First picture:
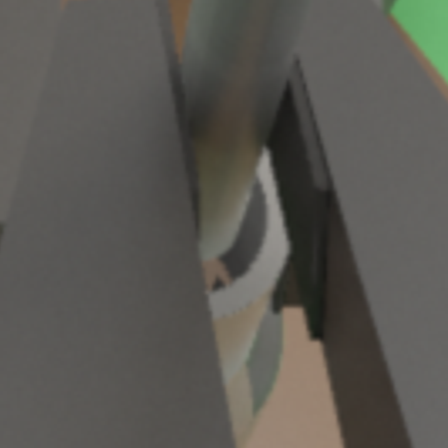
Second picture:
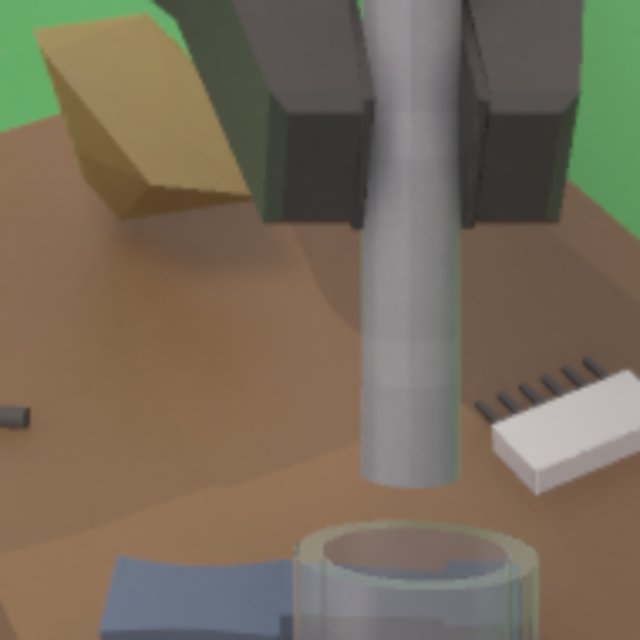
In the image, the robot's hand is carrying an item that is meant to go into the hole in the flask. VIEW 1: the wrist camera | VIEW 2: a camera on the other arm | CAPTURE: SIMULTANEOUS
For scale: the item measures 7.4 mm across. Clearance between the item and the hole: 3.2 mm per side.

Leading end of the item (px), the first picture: (195, 214)
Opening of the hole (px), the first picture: (186, 208)
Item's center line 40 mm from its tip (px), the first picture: (241, 36)
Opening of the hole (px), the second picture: (415, 553)
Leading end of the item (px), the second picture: (410, 475)
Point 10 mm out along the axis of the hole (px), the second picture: (416, 419)
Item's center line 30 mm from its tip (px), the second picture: (411, 78)
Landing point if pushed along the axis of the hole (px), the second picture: (409, 545)
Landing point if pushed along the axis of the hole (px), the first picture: (190, 233)

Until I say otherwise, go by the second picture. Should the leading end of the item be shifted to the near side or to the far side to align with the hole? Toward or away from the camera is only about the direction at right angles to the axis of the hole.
Near side

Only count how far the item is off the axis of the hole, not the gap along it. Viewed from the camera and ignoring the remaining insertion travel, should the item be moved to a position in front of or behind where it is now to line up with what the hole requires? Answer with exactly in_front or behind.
in_front
